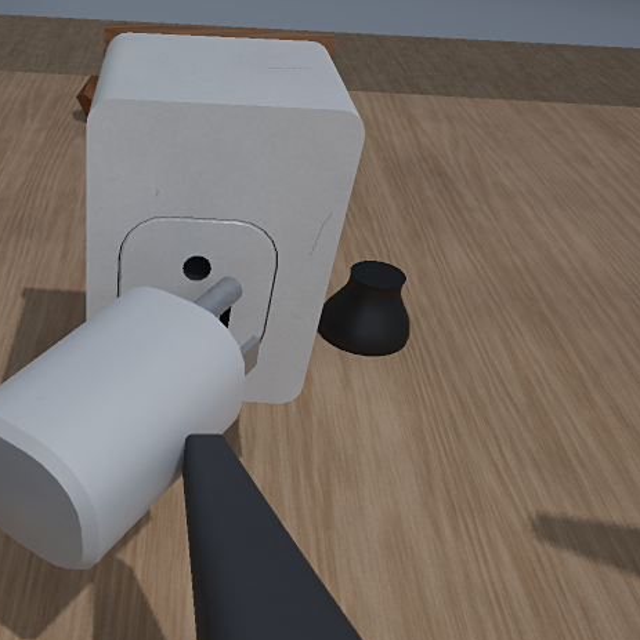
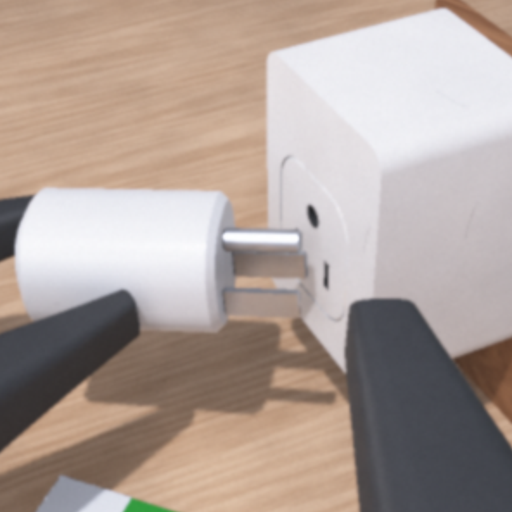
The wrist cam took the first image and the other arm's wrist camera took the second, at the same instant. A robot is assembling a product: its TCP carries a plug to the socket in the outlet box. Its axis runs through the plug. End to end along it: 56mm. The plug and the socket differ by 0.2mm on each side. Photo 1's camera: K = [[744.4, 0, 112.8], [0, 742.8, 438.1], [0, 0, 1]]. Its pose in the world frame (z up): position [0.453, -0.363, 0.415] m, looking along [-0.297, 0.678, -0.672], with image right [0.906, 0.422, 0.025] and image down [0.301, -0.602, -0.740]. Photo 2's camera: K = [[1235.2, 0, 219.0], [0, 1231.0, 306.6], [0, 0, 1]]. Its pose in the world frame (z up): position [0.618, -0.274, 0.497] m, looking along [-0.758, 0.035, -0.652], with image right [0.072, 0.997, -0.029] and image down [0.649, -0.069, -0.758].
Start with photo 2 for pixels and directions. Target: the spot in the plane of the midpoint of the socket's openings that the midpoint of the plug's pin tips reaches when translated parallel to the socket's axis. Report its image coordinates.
x=327, y=256
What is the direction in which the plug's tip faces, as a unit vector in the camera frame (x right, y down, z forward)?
[0.98, 0.04, -0.18]
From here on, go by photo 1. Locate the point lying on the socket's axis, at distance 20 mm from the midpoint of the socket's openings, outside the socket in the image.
x=194, y=357
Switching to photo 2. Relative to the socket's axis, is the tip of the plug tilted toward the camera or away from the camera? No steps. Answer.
toward
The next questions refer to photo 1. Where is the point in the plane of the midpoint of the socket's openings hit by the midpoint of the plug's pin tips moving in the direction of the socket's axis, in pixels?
x=228, y=298
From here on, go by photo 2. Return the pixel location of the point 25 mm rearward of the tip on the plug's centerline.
x=181, y=261
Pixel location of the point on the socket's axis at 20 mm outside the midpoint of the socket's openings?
x=224, y=266
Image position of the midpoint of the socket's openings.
x=312, y=239
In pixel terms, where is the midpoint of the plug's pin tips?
x=302, y=264
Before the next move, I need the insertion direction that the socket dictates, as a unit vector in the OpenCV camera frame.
[0.91, -0.29, 0.30]
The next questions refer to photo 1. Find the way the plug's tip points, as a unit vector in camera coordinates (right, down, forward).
[0.62, -0.56, 0.55]
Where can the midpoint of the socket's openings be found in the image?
x=193, y=296
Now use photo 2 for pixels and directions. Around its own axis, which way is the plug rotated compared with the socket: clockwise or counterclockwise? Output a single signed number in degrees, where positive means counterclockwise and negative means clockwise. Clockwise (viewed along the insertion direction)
+1
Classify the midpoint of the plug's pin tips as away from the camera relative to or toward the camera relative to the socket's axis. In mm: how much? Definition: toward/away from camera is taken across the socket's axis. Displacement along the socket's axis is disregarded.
toward, 4.8 mm
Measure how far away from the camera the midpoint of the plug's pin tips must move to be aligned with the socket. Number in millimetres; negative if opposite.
+4.8
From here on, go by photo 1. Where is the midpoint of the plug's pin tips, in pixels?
x=229, y=314
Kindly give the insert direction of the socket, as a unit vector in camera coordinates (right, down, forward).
[0.07, -0.67, 0.74]
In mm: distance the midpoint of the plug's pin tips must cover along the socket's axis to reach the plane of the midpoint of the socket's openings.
5.7 mm
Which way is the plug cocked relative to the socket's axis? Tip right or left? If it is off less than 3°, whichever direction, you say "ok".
right
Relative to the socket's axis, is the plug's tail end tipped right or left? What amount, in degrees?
left, 34°
